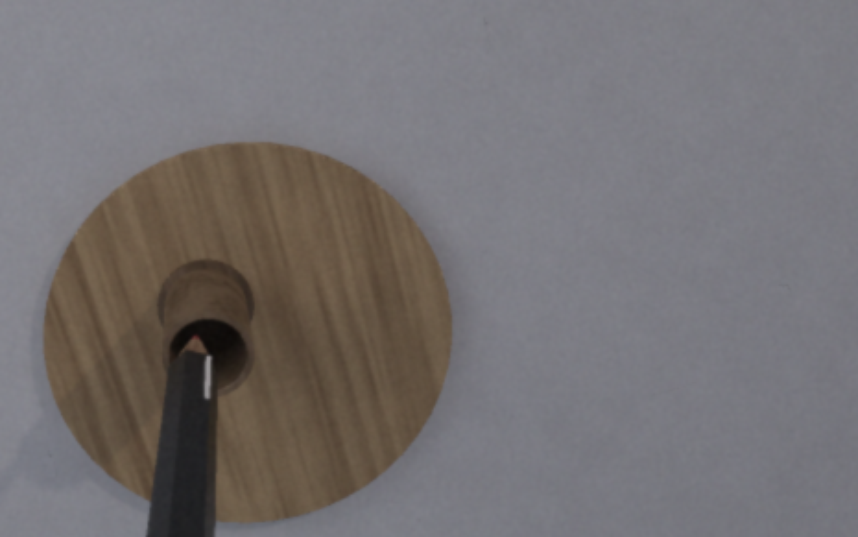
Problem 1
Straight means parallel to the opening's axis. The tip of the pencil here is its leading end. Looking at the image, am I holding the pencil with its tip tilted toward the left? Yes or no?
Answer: No
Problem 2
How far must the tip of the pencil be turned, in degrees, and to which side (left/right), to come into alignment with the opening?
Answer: 2 degrees, left
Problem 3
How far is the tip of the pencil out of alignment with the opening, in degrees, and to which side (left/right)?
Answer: 2 degrees, right
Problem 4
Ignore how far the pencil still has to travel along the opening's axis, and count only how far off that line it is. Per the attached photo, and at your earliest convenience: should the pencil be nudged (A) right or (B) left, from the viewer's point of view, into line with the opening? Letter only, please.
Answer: A
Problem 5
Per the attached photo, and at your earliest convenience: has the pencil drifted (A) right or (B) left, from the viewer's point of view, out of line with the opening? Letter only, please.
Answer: B
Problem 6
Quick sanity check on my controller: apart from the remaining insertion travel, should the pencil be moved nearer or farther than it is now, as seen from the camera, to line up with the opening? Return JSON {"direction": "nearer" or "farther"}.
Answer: {"direction": "farther"}
